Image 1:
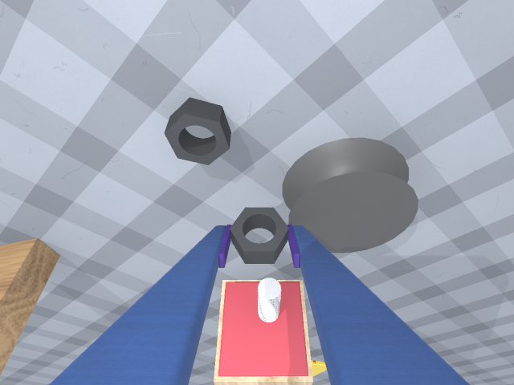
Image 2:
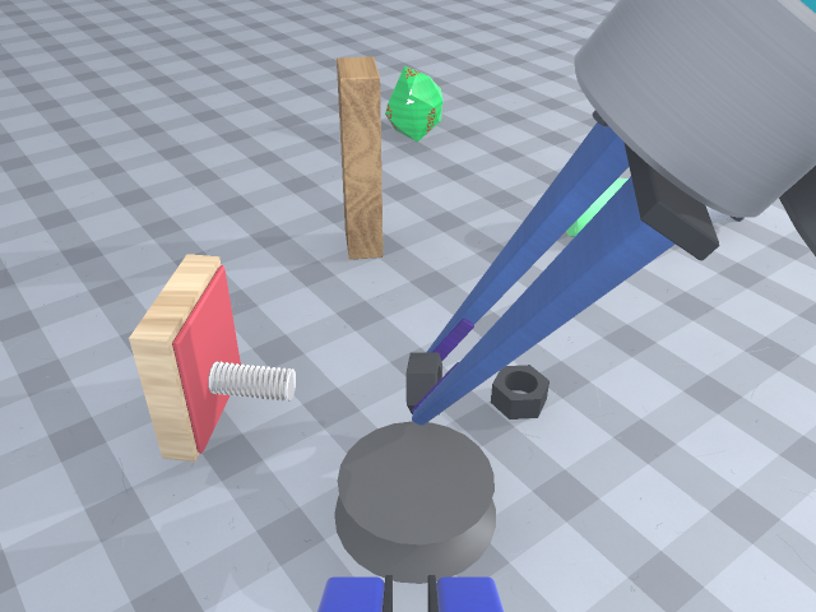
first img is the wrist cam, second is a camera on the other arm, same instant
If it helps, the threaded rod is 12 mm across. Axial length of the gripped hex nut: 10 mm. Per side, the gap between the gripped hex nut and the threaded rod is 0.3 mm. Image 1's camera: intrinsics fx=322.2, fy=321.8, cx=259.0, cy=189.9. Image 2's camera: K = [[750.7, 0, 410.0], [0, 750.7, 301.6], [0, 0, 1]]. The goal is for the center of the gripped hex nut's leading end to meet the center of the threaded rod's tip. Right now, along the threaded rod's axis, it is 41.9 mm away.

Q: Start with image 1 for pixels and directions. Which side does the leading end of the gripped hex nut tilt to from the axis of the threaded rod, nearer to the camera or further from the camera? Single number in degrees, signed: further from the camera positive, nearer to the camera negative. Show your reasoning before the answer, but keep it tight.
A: Leading end at (259, 241)
10 mm back along its center line: (259, 228)
If it were straight, that would be at (259, 226)
The difference has a component of 2.2 px nearer to the camera
At about 2.13 px/mm, that's 2.2 / 2.13 = 1.0 mm
Its back end leans asin(1.0 / 10) = 6° that way, so its leading end points further from the camera
Final answer: +6

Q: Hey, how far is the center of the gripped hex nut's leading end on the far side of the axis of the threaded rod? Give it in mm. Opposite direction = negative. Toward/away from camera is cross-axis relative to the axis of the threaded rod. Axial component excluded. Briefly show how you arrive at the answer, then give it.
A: Image 1: leading end at (259, 241), threaded rod at (269, 287)
Image 2: leading end at (410, 383), threaded rod at (292, 385)
Let g be the gap along the axis, d the offset away from image 1's camera, and s the offset to the right in image 1
s ≈ -4.8 mm
In image 1 it looks 17.3 mm out along the axis: 0.46 g + 0.89 d + 0.03 s = 17.3
In image 2 it looks 41.2 mm out along the axis: 0.97 g + 0.17 d - 0.18 s = 41.2
Solving: g = 41.9 mm, d = -2.1 mm
Final answer: -2.1

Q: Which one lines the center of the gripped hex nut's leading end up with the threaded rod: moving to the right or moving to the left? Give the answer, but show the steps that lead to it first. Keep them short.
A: Leading end at (259, 241), threaded rod at (269, 287)
Gap along the axis ≈ 41.9 mm
Pushed straight on, it lands at (259, 291)
Its miss has a component of 9.7 px to the left
Scale that way ≈ 2.03 px/mm
Offset = 9.7 / 2.03 = 4.8 mm
Final answer: right
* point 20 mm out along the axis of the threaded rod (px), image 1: (270, 266)
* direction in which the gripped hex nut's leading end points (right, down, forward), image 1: [0.00, 0.62, 0.78]
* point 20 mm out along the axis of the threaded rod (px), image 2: (347, 390)
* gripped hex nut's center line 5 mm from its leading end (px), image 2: (424, 383)
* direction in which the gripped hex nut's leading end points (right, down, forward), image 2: [-0.99, 0.00, 0.16]
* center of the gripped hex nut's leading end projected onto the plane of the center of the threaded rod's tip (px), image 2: (295, 372)

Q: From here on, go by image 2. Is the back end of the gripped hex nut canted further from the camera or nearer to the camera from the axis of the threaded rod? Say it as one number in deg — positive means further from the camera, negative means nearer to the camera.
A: -4

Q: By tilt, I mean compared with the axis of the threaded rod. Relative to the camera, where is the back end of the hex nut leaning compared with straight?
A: Toward the camera
